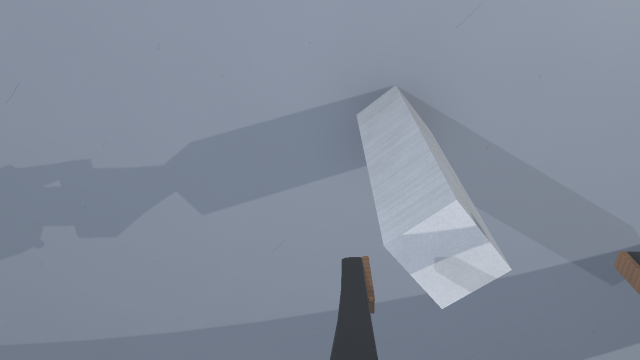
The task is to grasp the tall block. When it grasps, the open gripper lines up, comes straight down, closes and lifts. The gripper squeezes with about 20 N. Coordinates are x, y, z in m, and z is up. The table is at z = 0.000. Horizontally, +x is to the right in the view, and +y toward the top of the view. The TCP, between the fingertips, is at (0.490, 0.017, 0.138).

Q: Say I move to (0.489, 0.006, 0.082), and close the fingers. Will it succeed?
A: Yes.

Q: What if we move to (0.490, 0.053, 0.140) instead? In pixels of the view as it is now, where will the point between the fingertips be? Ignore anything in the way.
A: (528, 120)

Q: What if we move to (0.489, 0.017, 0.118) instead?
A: (467, 215)

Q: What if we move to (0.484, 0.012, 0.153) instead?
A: (484, 325)

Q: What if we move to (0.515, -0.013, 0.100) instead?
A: (514, 261)

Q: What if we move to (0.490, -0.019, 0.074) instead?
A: (424, 232)

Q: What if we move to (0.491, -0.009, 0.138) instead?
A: (481, 337)

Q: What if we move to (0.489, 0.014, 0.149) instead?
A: (504, 304)

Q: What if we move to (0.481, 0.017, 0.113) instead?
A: (431, 208)
